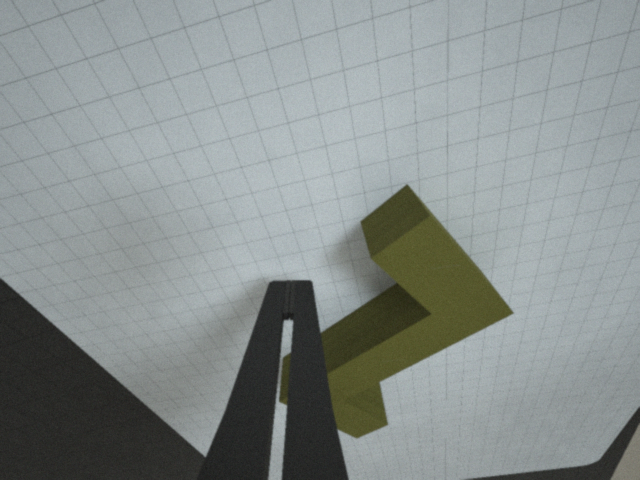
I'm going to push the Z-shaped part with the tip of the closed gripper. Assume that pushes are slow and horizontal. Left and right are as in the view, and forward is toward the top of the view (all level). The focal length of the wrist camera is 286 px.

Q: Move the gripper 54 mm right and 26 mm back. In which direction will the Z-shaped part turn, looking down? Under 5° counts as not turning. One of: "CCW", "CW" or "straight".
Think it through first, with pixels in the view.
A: The push goes from (291, 283) to (413, 324).
In the view, it goes mostly right.
The center of mass is at (376, 339).
The push's line passes above the center of mass.
Pushing right, above the center of mass, turns it clockwise.
Answer: CW

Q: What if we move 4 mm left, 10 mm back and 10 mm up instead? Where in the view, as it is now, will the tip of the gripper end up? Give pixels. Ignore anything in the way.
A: (281, 321)

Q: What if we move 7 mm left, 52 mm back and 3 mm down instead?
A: (283, 356)

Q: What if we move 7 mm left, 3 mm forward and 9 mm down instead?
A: (276, 264)

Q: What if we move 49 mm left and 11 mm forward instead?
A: (159, 264)

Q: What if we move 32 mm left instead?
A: (211, 285)
